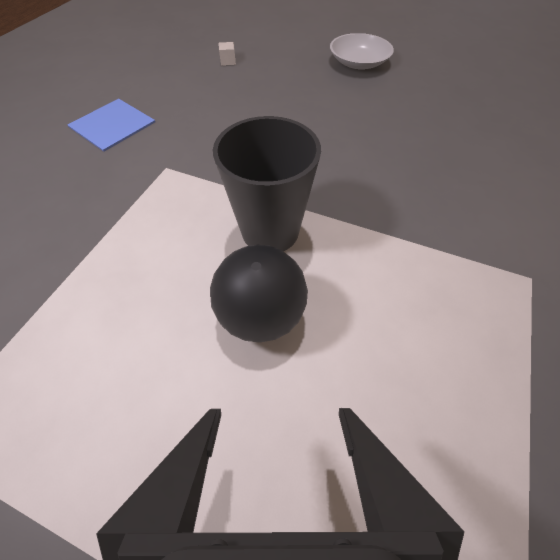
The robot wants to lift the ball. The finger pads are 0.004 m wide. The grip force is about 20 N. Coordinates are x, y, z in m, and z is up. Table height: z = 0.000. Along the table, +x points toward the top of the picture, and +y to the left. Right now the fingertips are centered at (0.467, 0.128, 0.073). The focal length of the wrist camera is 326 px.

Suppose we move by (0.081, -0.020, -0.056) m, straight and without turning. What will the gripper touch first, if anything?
The ball

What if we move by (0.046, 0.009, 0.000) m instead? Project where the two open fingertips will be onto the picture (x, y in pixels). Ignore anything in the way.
(213, 324) and (315, 324)

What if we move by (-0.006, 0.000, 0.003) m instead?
(218, 424) and (341, 423)
